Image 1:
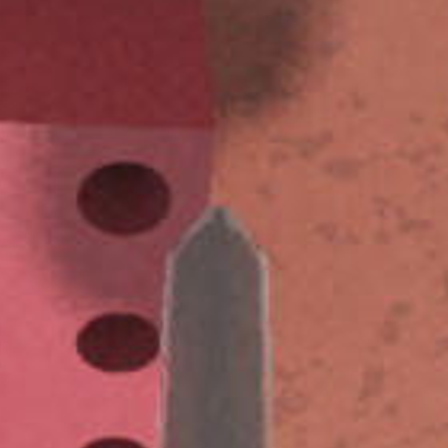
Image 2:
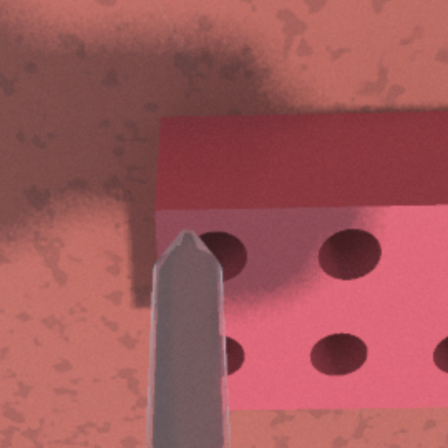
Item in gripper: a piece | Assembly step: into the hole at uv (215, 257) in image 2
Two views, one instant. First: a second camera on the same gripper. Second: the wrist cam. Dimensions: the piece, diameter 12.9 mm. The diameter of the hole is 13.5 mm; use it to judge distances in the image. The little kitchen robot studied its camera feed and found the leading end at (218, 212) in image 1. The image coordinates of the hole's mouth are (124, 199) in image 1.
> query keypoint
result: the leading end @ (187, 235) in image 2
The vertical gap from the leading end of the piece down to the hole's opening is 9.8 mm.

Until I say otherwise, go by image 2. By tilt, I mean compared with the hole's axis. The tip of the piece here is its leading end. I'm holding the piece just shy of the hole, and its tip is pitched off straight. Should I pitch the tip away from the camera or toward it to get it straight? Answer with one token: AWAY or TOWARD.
AWAY

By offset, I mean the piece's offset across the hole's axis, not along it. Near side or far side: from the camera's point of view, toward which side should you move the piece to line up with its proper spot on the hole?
Far side

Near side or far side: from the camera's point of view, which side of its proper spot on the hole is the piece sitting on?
Near side

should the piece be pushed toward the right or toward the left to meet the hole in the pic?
toward the right

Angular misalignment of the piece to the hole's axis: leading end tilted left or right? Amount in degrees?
0°
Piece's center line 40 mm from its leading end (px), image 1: (214, 429)
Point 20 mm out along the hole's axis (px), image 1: (125, 291)
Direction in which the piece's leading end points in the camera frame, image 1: [0.00, -0.66, 0.75]
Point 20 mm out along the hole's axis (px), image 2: (218, 316)
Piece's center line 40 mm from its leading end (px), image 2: (187, 388)
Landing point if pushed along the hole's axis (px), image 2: (187, 208)
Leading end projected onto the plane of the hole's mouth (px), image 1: (214, 169)

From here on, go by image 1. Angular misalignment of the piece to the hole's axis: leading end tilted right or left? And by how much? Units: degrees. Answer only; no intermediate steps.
Right, 4°

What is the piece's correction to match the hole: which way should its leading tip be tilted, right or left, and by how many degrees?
Left, 4 degrees
